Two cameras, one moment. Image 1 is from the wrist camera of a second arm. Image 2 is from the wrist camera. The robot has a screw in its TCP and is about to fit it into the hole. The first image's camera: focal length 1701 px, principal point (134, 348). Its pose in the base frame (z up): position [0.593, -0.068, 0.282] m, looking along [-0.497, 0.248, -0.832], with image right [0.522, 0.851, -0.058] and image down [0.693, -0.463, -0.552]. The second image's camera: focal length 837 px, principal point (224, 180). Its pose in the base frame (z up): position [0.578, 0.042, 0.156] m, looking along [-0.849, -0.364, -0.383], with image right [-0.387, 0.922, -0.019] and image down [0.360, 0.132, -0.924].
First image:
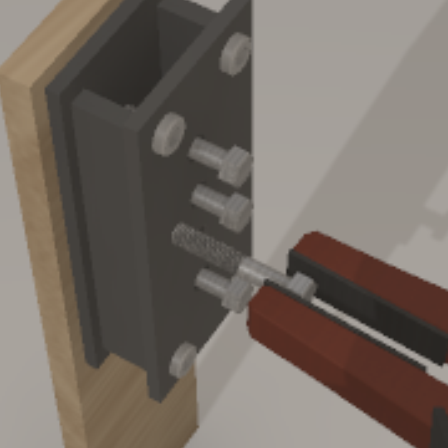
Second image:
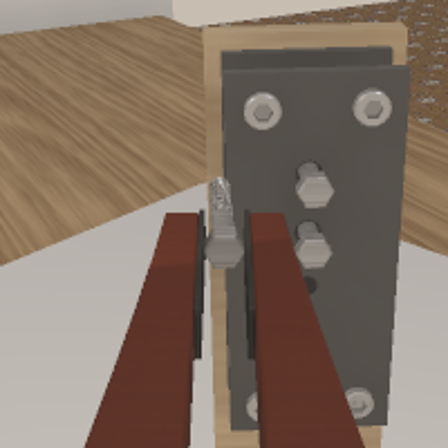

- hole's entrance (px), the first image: (200, 237)
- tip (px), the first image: (177, 232)
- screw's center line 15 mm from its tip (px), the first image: (278, 284)
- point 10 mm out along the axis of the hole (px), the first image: (260, 267)
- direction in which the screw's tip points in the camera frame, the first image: [-0.84, -0.45, 0.31]
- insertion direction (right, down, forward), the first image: [-0.83, -0.44, 0.35]
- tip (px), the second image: (219, 186)
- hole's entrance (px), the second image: (306, 287)
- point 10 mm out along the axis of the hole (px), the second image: (315, 321)
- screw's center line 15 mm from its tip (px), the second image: (223, 236)
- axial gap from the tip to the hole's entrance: 6 mm
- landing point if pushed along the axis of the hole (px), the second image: (218, 171)
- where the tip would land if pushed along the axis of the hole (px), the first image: (139, 213)
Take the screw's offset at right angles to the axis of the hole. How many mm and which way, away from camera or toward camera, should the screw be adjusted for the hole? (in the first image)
25 mm away from the camera.
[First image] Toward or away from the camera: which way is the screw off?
Toward the camera
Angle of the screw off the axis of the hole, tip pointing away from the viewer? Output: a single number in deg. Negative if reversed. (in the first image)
-2
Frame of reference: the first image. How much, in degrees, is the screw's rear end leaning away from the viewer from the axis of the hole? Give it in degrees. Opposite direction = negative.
+2
